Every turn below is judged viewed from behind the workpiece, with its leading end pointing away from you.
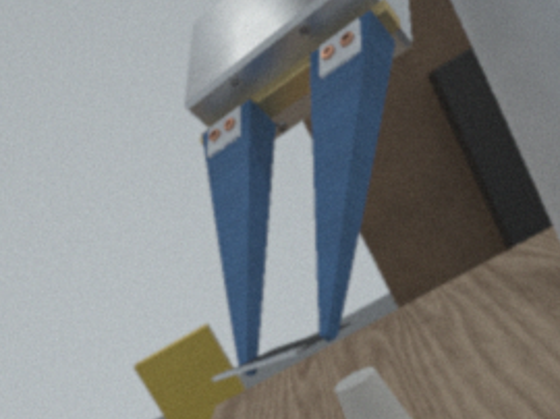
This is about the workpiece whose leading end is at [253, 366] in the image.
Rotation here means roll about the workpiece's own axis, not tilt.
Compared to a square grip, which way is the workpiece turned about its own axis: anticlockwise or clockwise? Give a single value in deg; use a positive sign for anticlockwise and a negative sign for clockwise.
+6

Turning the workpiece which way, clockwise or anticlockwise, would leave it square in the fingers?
Clockwise
